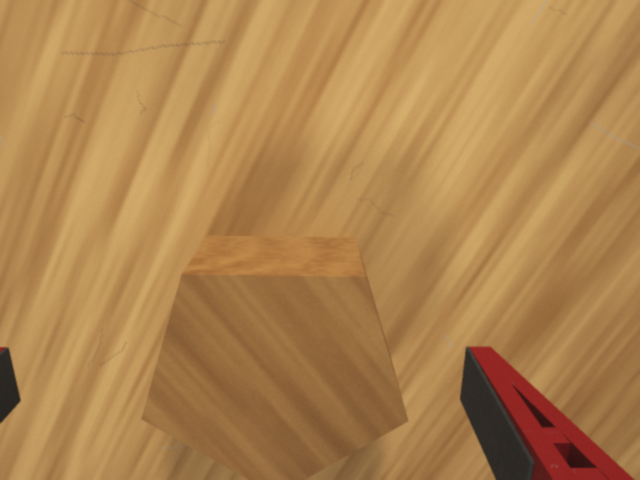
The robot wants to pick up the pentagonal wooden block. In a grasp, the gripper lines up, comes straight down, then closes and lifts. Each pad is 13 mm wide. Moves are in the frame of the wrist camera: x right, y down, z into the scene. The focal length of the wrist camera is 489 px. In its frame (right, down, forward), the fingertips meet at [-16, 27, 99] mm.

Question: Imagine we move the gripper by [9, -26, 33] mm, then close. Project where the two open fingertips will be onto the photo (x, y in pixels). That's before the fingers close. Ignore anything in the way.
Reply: [124, 241] and [459, 242]

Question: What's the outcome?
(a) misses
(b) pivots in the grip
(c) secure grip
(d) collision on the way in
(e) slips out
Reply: c
